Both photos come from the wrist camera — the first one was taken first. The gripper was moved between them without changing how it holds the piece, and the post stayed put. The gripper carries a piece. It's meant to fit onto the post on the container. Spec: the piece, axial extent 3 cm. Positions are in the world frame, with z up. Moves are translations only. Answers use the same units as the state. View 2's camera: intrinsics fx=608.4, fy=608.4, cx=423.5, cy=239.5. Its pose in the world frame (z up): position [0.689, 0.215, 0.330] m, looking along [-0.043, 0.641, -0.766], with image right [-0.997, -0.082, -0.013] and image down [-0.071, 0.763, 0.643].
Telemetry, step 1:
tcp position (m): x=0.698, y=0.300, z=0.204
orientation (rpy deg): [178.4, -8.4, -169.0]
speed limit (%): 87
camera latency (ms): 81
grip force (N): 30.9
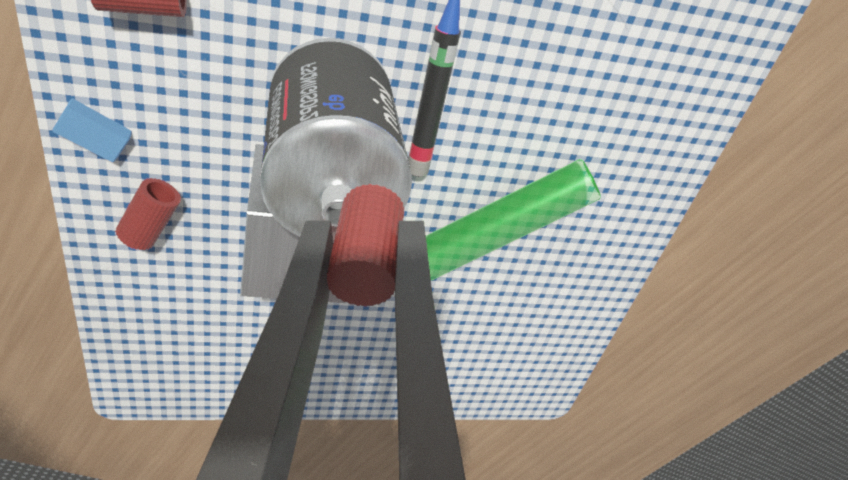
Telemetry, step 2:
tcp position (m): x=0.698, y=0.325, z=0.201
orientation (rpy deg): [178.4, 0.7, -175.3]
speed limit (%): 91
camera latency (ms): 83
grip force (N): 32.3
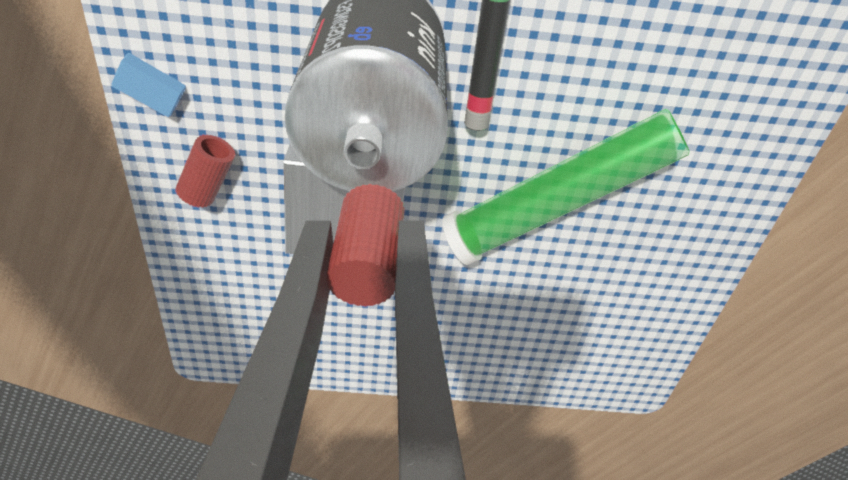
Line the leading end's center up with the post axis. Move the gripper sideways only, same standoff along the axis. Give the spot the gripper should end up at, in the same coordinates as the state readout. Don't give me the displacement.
x=0.703, y=0.317, z=0.201
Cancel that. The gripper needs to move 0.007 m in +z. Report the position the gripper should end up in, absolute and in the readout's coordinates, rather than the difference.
x=0.698, y=0.325, z=0.208
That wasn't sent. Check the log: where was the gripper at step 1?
x=0.698, y=0.300, z=0.204
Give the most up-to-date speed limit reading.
91%
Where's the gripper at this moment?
x=0.698, y=0.325, z=0.201
